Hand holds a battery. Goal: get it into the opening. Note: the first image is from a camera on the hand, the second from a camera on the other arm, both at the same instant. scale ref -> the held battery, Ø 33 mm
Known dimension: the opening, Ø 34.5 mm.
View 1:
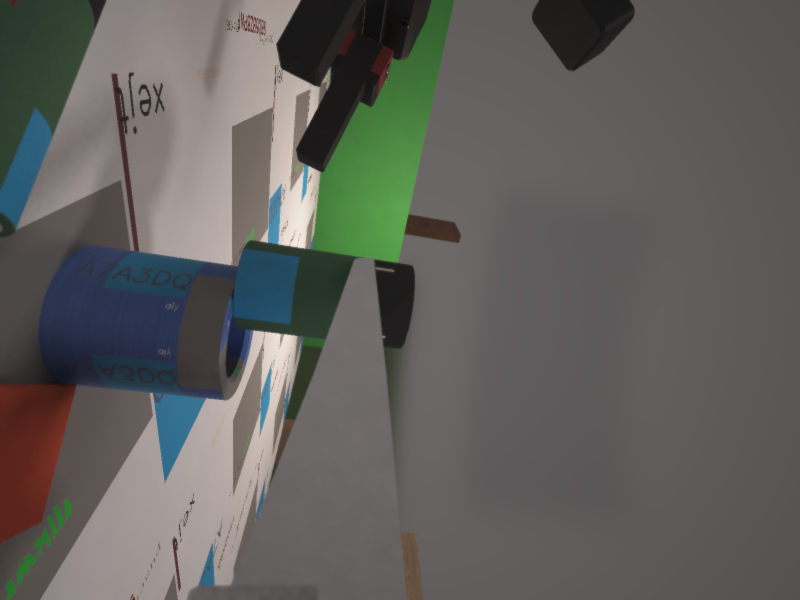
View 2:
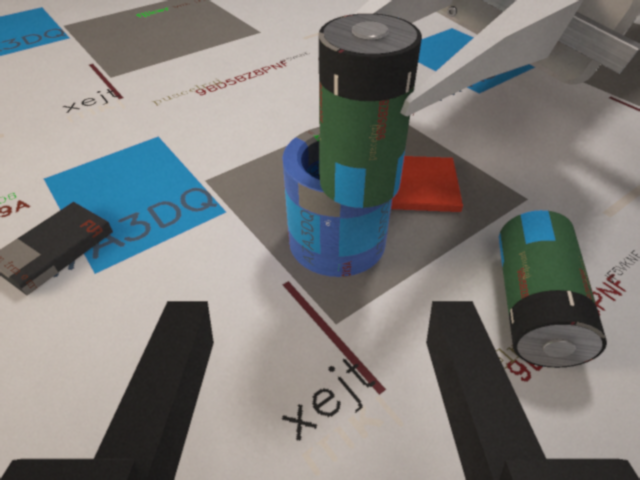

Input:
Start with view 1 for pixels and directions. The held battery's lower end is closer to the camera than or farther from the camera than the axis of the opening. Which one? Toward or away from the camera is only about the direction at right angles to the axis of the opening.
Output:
Closer
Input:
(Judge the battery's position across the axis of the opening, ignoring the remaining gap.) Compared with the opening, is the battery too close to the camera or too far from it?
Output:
Too close
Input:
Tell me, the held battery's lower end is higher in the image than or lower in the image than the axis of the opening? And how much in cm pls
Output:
Higher, 1.8 cm
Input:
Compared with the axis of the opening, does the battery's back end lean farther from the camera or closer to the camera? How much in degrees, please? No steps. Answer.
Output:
0°
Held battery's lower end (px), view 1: (244, 284)
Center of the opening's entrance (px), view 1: (240, 333)
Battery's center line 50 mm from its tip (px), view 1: (378, 303)
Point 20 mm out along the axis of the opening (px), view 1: (293, 339)
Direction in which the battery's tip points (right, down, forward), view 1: [-0.98, -0.14, -0.15]
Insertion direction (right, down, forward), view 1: [-0.98, -0.14, -0.15]
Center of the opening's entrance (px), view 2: (339, 155)
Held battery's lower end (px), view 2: (359, 181)
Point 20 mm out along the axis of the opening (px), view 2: (341, 115)
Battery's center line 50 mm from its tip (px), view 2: (367, 65)
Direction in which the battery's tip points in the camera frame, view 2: [0.01, 0.69, 0.73]
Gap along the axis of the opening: 0.0 cm
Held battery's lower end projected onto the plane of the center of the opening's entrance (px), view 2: (359, 181)
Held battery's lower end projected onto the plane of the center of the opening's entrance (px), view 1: (244, 284)
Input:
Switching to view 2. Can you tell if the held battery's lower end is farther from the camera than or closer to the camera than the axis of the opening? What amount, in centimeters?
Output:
Closer, 1.7 cm
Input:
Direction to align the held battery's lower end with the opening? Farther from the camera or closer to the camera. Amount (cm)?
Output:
Farther, 1.7 cm
